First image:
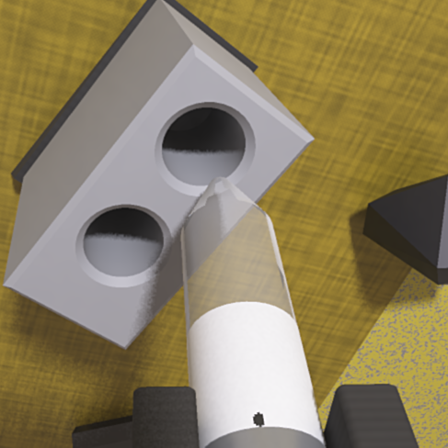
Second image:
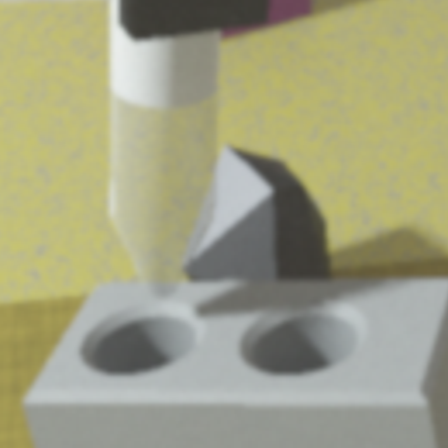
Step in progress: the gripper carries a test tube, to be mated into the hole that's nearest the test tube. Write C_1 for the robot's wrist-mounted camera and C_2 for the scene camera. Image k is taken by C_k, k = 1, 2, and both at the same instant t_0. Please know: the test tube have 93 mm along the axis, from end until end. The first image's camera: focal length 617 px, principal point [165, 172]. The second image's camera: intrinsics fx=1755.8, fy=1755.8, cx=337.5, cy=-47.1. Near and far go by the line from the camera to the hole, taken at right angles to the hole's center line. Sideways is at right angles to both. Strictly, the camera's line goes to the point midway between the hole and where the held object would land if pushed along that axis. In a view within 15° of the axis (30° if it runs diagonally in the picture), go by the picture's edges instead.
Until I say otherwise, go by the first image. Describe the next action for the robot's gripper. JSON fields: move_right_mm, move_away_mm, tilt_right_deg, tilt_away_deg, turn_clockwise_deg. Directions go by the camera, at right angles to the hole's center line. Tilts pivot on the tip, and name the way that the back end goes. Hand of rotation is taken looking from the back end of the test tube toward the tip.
{"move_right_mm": 0.5, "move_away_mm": -6.6, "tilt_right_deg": 10, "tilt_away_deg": -8, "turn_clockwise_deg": 0}
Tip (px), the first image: [219, 185]
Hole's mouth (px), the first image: [205, 150]
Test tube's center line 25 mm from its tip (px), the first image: [230, 258]
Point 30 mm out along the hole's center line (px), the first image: [232, 208]
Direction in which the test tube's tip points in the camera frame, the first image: [-0.02, -0.59, 0.81]
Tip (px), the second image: [160, 291]
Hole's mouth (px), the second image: [142, 337]
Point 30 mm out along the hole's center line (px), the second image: [110, 205]
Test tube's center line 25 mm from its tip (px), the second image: [163, 181]
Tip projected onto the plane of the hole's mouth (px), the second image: [167, 321]
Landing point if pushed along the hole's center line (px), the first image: [214, 173]

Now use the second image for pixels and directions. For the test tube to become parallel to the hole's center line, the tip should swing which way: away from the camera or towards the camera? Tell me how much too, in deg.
3.5° towards

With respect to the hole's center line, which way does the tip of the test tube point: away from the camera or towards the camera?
Away

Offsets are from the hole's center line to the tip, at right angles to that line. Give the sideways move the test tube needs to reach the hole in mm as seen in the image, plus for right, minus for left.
-6 mm

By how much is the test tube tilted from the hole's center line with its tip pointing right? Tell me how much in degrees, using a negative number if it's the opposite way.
-12.2

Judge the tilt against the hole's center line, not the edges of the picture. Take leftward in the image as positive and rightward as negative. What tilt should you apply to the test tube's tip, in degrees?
-12.2°
